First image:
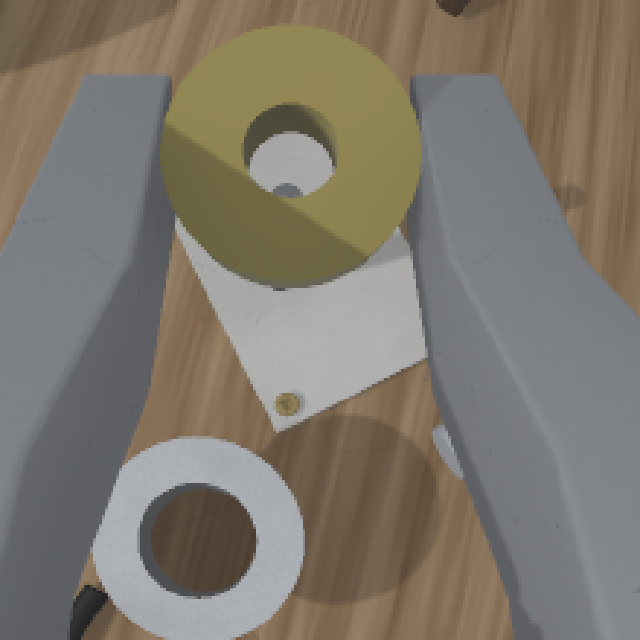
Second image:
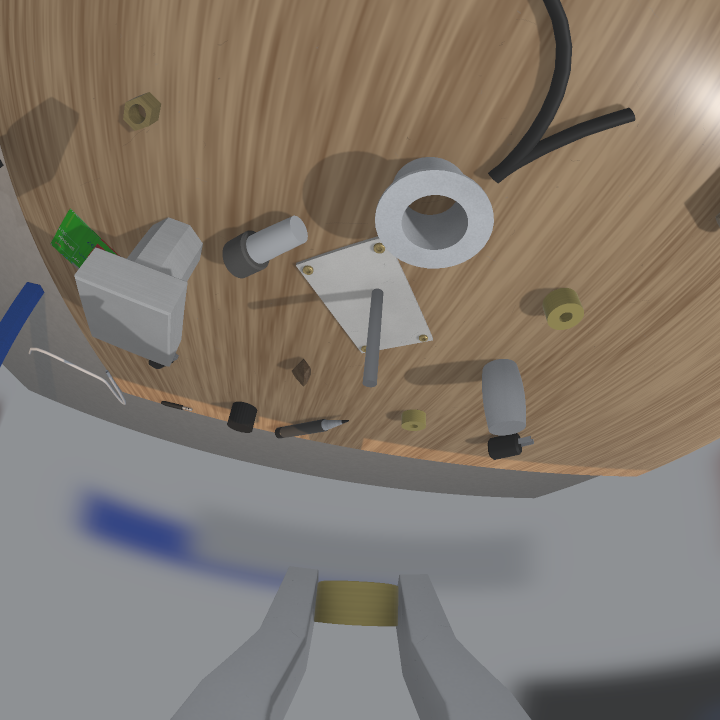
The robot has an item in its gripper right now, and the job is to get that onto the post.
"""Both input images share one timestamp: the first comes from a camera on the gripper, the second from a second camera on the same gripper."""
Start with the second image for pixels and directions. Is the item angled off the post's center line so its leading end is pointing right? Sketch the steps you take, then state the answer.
Leading end at (358, 585)
10 mm back along its center line: (356, 615)
If it were straight, that would be at (355, 614)
The difference has a component of 1.2 px right
At about 3.24 px/mm, that's 1.2 / 3.24 = 0.4 mm
Its back end leans asin(0.4 / 10) = 2° that way, so its leading end points left
Final answer: no

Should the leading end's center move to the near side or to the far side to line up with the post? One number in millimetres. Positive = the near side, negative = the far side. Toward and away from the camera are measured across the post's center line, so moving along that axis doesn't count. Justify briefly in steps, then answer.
The second image: leading end at (358, 585), post at (369, 383)
The first image: leading end at (290, 173), post at (286, 199)
Let g be the gap along the axis, d the offset away from the second image's camera, and s the offset to the right in the second image
s ≈ 2.8 mm
In the second image it looks 64.5 mm out along the axis: 0.87 g + 0.49 d = 64.5
In the first image it looks 2.9 mm out along the axis: 0.34 g + 0.93 d - 0.1 s = 2.9
Solving: g = 90.9 mm, d = -29.8 mm
Final answer: -29.8

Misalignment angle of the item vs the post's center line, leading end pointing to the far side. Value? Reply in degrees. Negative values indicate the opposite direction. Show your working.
If it were straight, the item would be seen about 95° from end-on
It's seen about 84° from end-on
Its back end leans 95 - 84 = 11° to the near side, so its leading end points to the far side
Final answer: +11

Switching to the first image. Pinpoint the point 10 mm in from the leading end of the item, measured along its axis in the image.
(290, 156)

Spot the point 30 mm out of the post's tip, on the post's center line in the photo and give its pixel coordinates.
(290, 142)

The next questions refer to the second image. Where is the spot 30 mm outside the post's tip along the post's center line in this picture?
(364, 441)

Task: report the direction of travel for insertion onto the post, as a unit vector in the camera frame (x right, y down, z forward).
[0.09, -0.83, 0.55]

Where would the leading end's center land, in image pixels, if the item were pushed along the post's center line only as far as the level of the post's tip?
(378, 349)

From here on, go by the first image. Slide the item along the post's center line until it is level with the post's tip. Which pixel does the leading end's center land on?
(277, 340)
